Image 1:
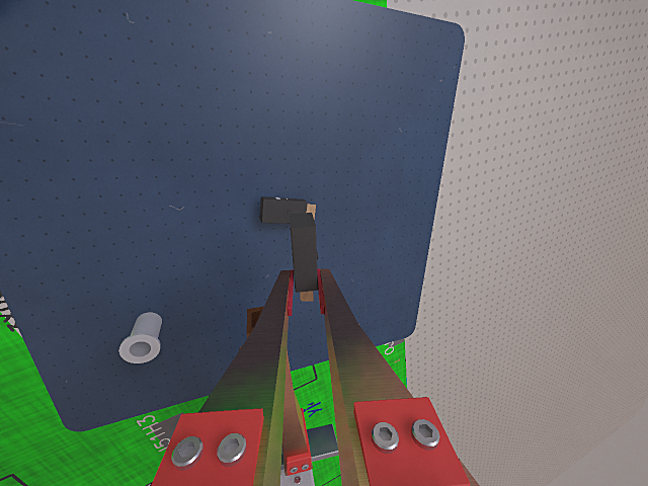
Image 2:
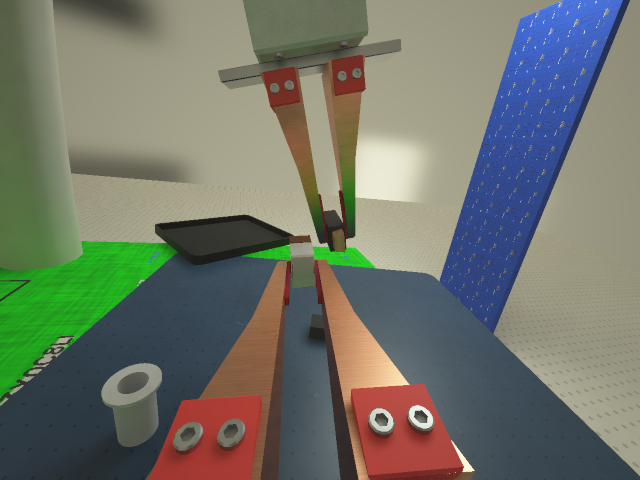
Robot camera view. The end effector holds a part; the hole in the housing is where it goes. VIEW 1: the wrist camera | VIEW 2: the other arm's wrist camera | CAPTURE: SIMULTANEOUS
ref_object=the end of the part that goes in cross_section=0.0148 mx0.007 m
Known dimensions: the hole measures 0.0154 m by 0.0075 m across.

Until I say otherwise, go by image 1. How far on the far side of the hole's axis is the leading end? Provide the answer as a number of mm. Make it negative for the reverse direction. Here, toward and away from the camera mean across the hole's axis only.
3
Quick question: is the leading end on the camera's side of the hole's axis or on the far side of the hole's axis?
Far side
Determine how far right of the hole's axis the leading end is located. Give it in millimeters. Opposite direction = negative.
28
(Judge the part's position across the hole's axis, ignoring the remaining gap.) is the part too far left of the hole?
no
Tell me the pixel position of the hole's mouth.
x=258, y=318
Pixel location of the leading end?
x=306, y=294
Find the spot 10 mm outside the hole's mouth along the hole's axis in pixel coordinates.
x=256, y=304
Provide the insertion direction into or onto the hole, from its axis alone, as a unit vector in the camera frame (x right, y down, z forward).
[0.02, 0.90, 0.43]
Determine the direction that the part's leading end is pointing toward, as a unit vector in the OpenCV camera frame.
[0.02, 0.90, 0.43]
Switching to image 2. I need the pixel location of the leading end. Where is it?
x=339, y=244
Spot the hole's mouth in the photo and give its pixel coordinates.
x=300, y=250
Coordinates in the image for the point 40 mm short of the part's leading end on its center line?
x=330, y=224
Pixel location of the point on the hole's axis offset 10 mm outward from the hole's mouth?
x=299, y=244
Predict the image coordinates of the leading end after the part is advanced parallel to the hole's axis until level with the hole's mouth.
x=343, y=250
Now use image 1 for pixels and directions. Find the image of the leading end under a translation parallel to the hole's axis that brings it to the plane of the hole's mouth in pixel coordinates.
x=306, y=308
